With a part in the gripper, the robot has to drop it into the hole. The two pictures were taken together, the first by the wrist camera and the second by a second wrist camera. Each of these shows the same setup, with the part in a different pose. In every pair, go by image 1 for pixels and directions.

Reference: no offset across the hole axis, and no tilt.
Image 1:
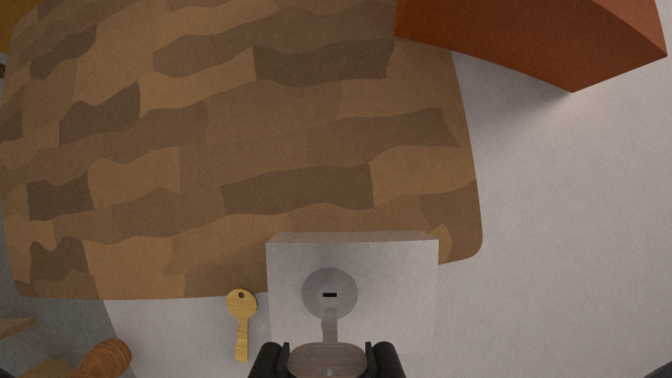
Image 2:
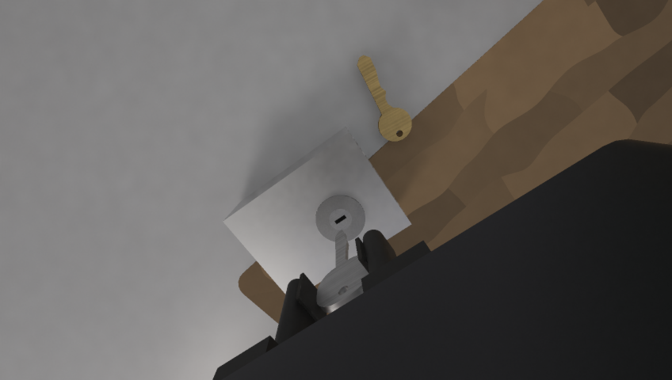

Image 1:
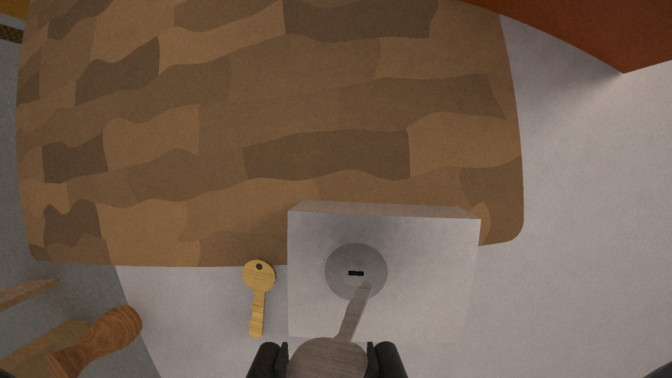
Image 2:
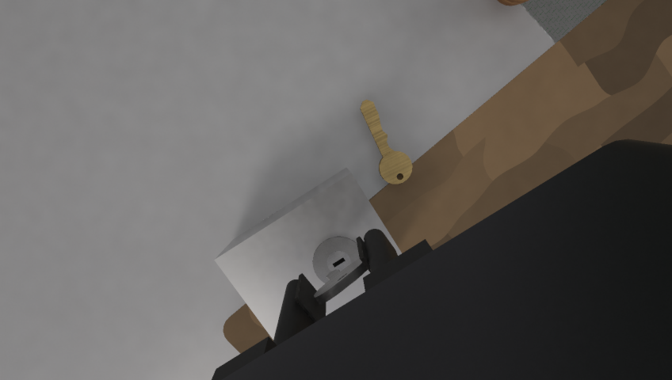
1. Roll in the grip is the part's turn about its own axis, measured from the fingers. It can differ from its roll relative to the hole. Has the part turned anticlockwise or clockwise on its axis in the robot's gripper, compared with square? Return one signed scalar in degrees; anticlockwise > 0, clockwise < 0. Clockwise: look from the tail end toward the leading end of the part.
+3.6
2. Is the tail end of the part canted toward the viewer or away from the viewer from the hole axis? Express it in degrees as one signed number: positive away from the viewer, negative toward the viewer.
+15.0
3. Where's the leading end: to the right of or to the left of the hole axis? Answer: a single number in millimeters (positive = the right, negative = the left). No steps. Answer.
+4.4
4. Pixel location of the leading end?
(366, 282)

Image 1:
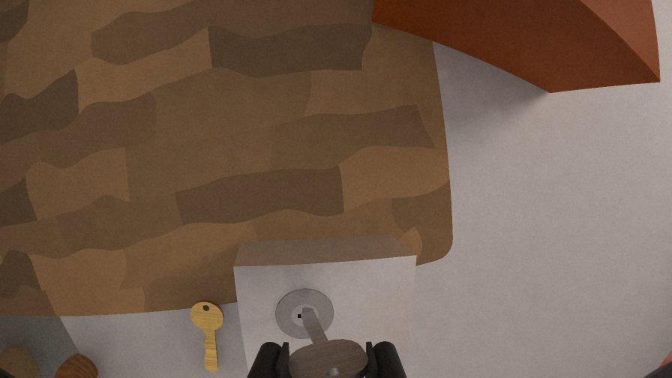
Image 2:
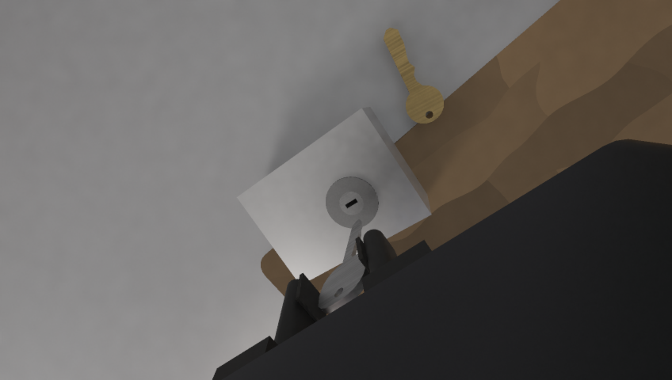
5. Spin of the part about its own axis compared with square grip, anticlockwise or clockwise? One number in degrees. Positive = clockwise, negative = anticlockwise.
-8.1
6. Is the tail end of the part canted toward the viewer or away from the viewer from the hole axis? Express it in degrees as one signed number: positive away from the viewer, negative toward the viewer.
-7.4
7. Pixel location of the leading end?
(304, 309)

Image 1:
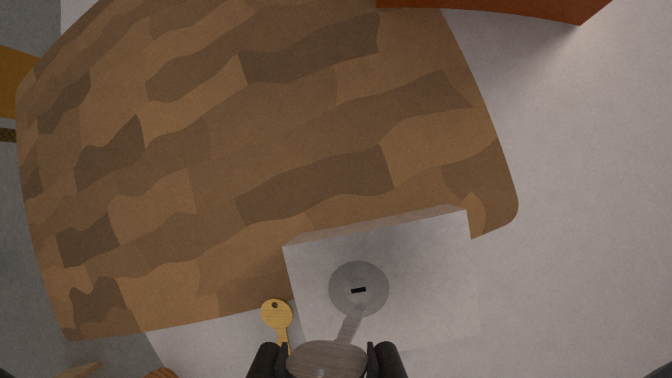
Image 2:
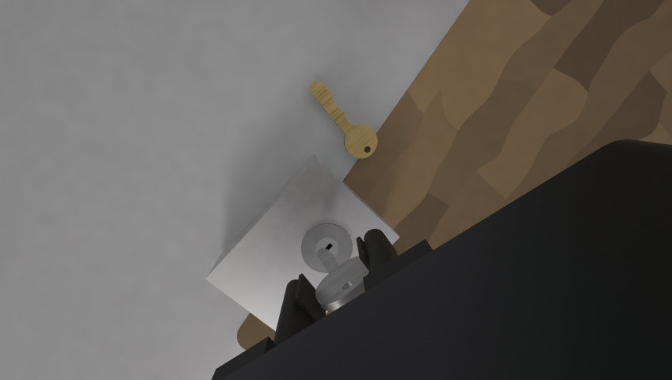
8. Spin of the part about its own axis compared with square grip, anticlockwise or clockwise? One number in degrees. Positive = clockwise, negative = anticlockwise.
+1.6
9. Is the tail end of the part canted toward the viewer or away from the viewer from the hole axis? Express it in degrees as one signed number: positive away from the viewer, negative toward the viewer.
+2.4
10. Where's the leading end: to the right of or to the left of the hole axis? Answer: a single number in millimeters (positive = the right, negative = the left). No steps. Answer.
+1.7
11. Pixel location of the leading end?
(360, 306)
